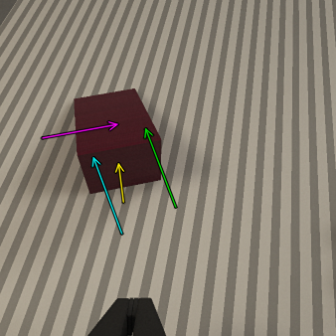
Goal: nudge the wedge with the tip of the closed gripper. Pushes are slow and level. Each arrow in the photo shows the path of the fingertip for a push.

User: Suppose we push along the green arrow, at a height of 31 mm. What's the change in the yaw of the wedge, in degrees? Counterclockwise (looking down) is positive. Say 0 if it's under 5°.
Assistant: 14

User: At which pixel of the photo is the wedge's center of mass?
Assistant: (115, 138)

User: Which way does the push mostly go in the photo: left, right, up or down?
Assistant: up

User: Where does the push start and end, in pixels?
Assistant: From (175, 207) to (145, 129)
